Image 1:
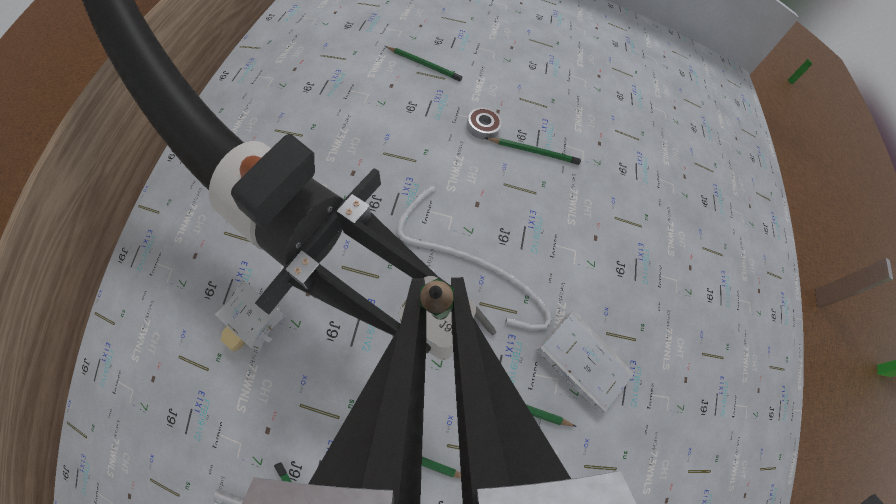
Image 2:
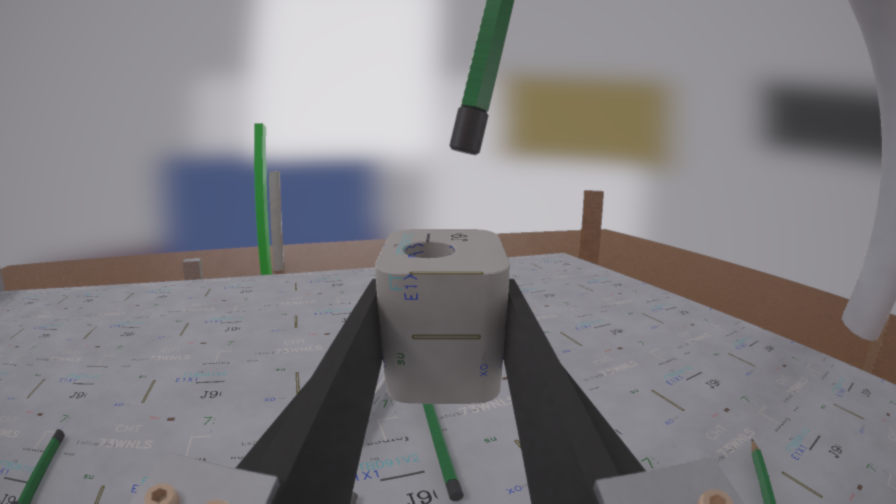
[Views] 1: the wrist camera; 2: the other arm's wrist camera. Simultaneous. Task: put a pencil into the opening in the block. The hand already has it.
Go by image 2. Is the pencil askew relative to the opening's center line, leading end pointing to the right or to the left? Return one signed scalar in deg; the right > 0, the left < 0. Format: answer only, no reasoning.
-13

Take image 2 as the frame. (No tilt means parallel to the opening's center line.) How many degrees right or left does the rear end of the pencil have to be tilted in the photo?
13° left.

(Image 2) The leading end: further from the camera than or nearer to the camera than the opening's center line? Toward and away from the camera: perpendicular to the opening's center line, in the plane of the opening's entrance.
Further

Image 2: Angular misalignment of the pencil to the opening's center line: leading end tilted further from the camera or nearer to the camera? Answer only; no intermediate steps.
Nearer

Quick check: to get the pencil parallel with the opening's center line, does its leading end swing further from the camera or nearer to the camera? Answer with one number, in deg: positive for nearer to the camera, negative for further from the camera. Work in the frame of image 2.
-7

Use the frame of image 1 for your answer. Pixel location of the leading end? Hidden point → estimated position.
(440, 311)

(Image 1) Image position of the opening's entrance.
(439, 304)

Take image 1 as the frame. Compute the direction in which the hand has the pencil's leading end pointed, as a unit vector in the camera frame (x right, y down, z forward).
[-0.01, 0.18, 0.98]

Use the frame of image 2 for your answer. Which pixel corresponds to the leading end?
(463, 152)

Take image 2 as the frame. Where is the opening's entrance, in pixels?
(429, 248)

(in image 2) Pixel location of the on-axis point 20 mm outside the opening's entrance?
(428, 180)

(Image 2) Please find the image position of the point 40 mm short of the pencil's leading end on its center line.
(493, 27)

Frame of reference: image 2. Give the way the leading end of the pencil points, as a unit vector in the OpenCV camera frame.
[-0.23, 0.95, 0.20]

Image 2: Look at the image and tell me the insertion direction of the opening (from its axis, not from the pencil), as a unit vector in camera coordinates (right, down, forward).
[0.00, 0.94, 0.33]

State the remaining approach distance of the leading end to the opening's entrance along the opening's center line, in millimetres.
27.2 mm

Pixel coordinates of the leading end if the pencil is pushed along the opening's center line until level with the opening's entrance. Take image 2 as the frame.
(462, 241)

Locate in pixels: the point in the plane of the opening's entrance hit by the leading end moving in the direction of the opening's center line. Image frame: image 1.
(439, 324)
